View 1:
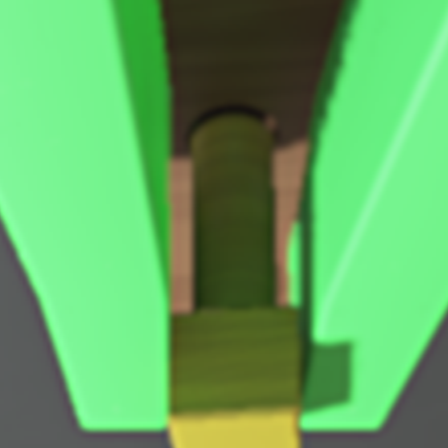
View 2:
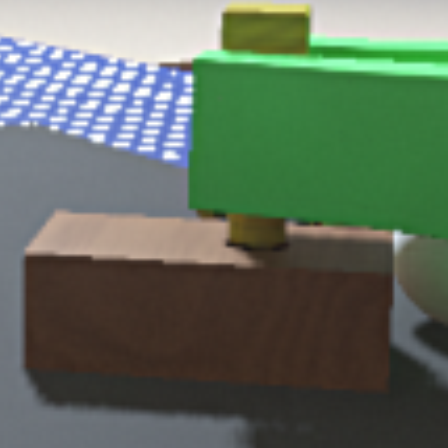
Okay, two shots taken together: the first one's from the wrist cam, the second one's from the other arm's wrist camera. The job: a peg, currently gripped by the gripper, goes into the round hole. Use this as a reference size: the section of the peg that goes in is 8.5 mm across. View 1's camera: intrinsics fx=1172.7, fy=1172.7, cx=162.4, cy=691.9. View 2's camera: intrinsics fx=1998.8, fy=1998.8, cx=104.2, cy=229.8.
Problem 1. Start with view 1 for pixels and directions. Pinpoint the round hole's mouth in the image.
(232, 138)

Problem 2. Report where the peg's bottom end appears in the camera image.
(232, 139)

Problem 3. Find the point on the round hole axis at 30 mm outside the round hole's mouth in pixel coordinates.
(237, 404)

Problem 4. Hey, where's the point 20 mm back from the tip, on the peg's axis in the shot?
(235, 313)

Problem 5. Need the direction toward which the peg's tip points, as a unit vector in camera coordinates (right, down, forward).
[0.00, -0.97, 0.25]

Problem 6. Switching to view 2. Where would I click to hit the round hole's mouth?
(257, 244)

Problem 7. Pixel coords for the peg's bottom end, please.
(257, 243)

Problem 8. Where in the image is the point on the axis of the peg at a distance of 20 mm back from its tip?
(263, 106)

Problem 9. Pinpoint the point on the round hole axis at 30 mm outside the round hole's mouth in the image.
(266, 37)

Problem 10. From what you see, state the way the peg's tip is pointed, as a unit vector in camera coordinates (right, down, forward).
[-0.03, 0.97, 0.22]

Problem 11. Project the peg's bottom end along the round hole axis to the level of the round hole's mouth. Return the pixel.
(257, 244)

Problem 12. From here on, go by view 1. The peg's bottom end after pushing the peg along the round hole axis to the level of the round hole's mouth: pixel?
(232, 138)

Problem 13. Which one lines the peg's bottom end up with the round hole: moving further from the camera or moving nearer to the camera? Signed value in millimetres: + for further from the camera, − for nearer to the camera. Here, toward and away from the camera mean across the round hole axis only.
0.0
